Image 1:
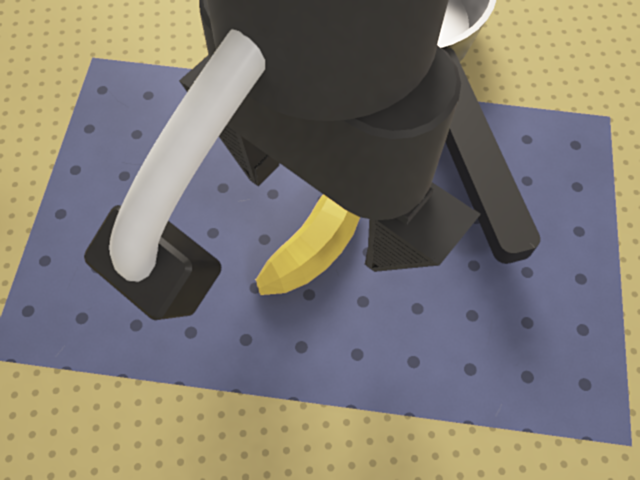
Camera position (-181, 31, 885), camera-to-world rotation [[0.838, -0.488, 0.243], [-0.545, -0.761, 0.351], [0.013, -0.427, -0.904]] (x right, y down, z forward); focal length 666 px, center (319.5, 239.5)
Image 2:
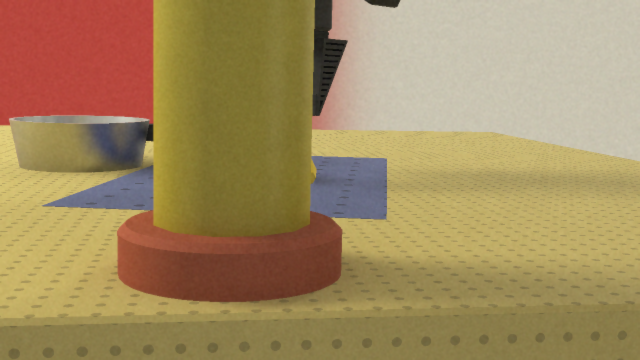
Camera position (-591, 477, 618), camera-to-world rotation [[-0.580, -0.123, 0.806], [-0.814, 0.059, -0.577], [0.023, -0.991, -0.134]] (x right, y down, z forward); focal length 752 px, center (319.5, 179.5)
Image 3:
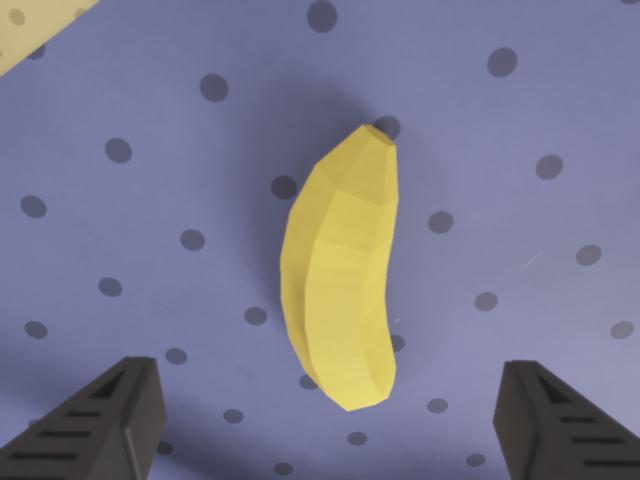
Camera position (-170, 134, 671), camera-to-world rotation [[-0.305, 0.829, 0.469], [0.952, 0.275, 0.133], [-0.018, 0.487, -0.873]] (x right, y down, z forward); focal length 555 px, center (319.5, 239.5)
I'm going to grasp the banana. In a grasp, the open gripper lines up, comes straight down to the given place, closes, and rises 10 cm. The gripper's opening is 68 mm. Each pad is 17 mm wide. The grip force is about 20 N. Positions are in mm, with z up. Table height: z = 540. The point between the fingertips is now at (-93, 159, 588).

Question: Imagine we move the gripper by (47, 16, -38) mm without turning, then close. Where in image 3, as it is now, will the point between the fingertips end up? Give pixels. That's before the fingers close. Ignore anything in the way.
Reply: (331, 419)

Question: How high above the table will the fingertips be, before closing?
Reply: 10 mm

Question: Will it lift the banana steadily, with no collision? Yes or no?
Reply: No

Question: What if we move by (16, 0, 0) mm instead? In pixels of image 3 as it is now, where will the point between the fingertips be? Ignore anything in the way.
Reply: (307, 440)

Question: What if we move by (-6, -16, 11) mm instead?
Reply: (250, 388)

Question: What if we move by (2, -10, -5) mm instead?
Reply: (282, 368)

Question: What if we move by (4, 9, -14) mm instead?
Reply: (362, 368)

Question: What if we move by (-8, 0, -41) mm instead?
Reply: (338, 255)

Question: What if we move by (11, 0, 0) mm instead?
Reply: (312, 427)

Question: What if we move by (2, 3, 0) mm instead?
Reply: (340, 400)

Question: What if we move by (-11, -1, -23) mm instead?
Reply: (338, 283)
